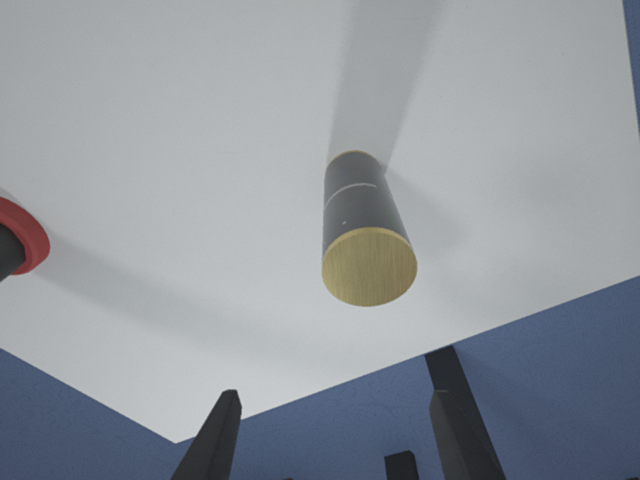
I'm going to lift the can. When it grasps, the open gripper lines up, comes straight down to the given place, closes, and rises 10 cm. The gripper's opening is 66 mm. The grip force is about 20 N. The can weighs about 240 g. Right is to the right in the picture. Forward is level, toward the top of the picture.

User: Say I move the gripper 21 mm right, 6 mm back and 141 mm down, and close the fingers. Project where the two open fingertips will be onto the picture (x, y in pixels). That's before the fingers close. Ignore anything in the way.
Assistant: (315, 216) and (406, 215)

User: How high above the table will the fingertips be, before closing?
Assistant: 69 mm

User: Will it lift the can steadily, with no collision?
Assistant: Yes.
